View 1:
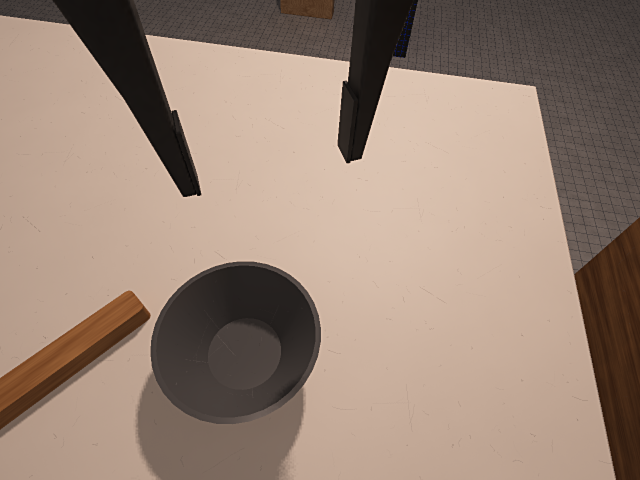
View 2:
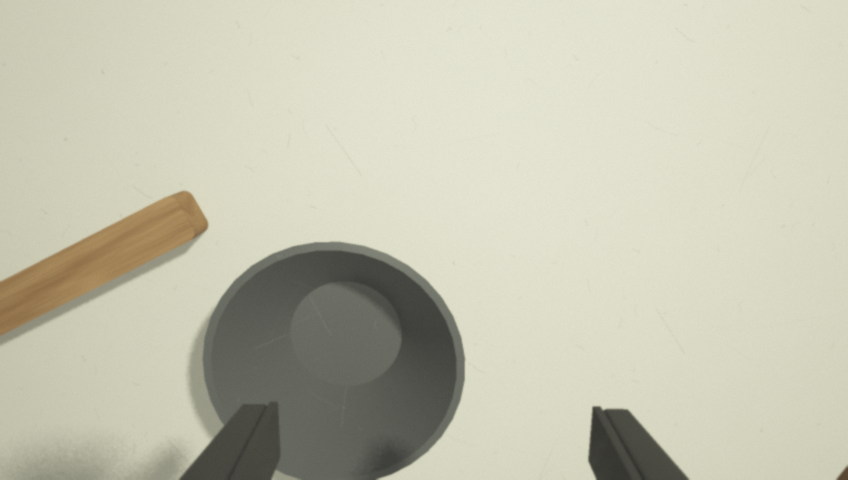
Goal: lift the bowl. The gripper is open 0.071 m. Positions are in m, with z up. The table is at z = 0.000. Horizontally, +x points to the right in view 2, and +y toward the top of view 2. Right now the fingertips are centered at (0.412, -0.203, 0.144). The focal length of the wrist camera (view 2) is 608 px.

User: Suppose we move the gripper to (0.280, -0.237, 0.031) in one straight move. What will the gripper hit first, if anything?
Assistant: The bowl

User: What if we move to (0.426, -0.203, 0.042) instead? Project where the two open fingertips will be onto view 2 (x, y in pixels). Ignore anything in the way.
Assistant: (378, 291) and (559, 293)

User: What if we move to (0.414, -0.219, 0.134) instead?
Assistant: (301, 466) and (584, 469)

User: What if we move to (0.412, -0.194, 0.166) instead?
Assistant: (249, 448) and (622, 453)
